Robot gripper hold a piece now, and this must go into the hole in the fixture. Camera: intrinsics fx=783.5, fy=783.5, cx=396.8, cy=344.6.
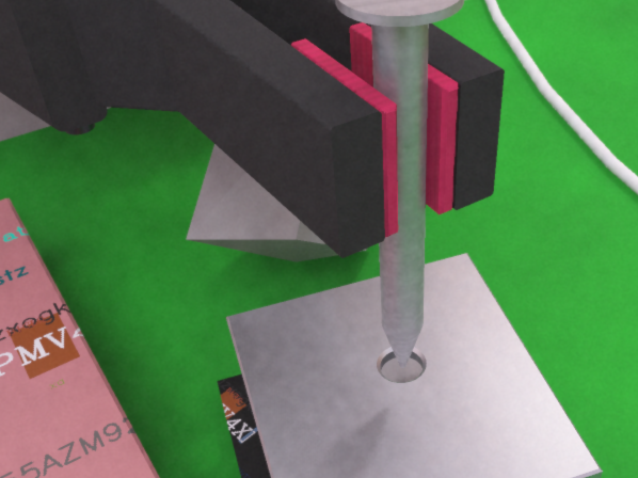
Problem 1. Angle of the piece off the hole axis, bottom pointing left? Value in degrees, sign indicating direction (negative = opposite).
1

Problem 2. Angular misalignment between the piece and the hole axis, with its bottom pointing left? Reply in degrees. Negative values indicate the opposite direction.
1

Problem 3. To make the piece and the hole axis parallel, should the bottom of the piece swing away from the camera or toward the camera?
away

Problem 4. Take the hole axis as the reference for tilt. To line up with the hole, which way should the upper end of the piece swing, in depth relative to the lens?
Toward the lens

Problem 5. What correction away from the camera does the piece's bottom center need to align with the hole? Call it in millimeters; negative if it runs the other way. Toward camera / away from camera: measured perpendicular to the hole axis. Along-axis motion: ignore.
5

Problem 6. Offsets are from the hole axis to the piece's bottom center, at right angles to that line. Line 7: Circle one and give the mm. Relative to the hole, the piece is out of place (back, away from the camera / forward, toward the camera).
Forward, toward the camera, 5 mm

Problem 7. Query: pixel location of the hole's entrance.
(401, 363)

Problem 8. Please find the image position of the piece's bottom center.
(402, 365)

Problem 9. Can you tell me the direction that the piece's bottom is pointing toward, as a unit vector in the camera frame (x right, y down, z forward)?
[0.01, 0.70, 0.71]

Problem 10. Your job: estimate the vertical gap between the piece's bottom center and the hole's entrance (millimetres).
5 mm

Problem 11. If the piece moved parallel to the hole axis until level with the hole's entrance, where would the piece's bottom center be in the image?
(403, 387)

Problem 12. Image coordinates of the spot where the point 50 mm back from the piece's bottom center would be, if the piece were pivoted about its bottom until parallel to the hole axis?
(388, 45)
